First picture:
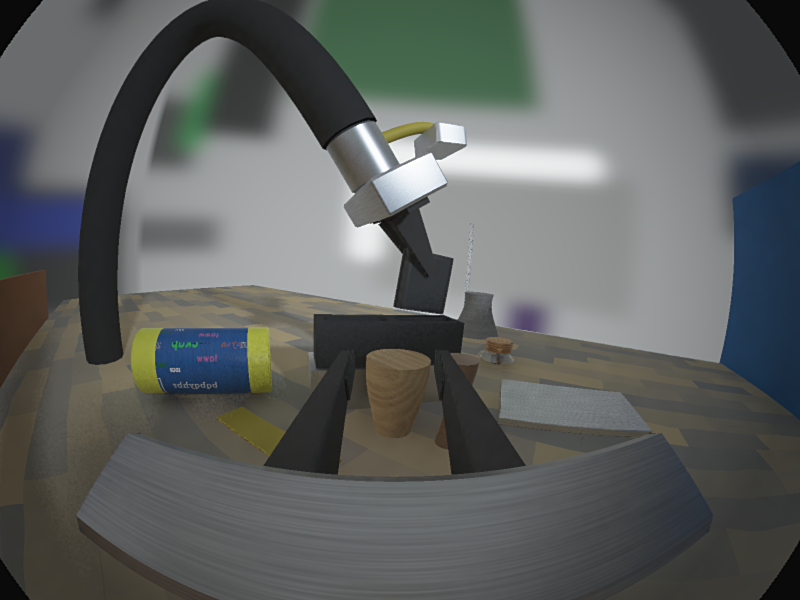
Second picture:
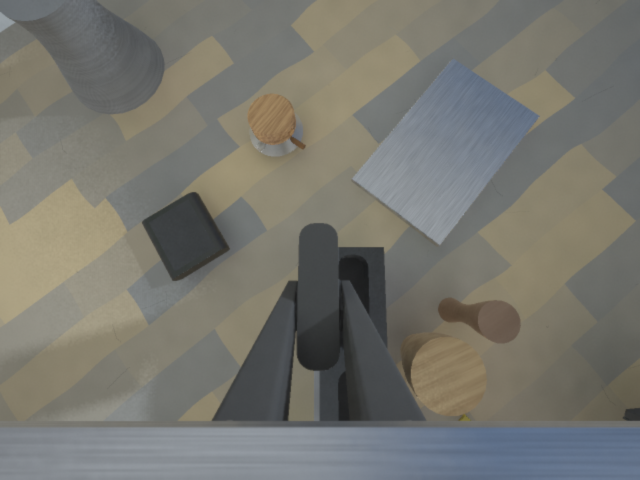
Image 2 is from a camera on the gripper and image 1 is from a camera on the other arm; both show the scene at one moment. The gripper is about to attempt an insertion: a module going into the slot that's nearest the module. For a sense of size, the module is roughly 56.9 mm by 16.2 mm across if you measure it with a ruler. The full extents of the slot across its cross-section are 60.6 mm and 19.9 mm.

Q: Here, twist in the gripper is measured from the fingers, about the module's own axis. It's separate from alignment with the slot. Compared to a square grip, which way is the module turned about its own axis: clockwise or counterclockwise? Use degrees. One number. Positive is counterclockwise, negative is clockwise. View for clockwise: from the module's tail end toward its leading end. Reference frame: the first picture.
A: 0
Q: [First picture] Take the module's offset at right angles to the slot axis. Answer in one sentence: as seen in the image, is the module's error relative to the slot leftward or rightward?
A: Its error is leftward.
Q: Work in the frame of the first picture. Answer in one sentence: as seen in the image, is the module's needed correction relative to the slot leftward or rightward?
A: Its needed correction is rightward.
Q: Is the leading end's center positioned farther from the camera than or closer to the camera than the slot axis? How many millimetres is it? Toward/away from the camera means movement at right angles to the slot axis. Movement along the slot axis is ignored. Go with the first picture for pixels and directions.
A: 19.3 mm farther
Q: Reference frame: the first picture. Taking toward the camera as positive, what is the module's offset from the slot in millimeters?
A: -19.3 mm
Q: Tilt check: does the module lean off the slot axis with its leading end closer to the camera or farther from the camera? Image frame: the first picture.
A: Closer
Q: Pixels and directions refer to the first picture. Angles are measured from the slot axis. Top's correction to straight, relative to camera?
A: 3° toward the camera.
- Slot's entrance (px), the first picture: [423, 318]
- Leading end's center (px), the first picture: [418, 310]
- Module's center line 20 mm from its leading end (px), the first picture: [422, 291]
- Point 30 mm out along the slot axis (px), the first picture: [426, 289]
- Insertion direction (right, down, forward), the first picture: [-0.07, 0.99, 0.15]
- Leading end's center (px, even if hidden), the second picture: [320, 299]
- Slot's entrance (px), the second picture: [353, 303]
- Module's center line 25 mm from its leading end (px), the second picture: [320, 297]
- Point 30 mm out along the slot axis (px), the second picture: [358, 308]
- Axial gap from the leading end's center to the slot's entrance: 5.1 mm
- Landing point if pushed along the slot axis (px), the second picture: [321, 299]
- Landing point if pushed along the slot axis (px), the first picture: [418, 315]
